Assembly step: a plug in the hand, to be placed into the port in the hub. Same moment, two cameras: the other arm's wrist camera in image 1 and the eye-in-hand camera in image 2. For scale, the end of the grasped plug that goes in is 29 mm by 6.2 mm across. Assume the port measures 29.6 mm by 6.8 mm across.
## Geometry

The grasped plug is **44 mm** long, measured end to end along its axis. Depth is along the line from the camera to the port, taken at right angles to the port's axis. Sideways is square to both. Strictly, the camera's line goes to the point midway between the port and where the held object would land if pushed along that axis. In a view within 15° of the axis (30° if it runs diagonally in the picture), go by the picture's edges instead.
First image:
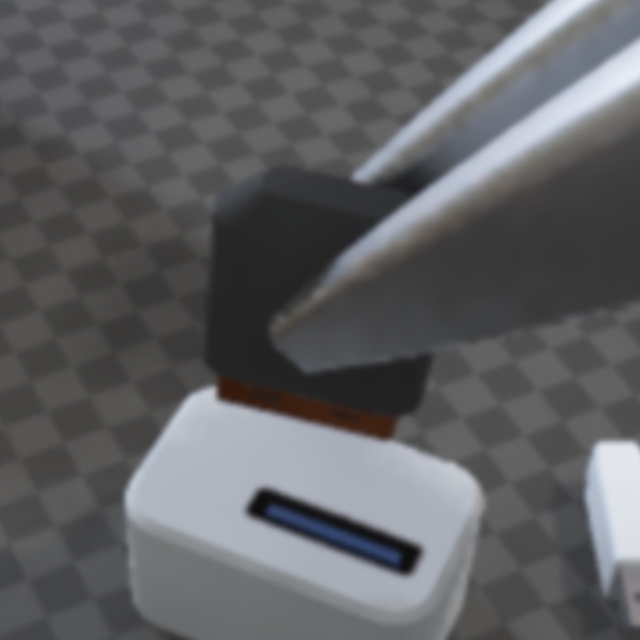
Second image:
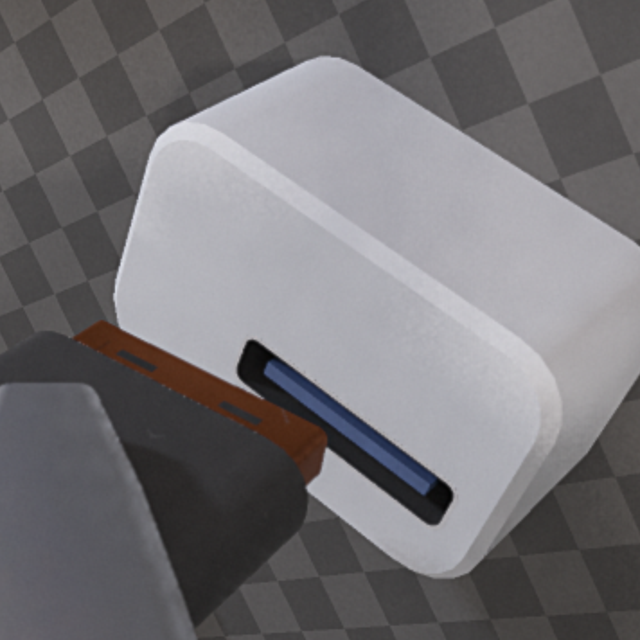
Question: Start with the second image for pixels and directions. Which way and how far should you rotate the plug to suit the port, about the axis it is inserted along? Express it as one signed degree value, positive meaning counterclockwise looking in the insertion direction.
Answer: -11°
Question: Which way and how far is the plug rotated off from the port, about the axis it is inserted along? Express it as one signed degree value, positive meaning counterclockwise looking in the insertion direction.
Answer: +11°
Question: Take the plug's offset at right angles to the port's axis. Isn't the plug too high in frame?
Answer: Yes
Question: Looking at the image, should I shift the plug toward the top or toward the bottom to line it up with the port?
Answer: Shift it toward the bottom of the image.
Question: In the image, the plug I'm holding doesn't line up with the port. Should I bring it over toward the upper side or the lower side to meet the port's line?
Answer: lower
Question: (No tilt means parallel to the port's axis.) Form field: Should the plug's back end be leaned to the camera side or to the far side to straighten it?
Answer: The back end should be leaned 3° to the far side.
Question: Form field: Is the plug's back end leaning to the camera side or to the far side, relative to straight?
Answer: The back end leans 3° to the camera side.
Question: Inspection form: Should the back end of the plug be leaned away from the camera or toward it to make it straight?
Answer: The back end should be leaned 3° away from the camera.
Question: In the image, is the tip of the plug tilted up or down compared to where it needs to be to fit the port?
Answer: up
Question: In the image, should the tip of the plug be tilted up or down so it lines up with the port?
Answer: down
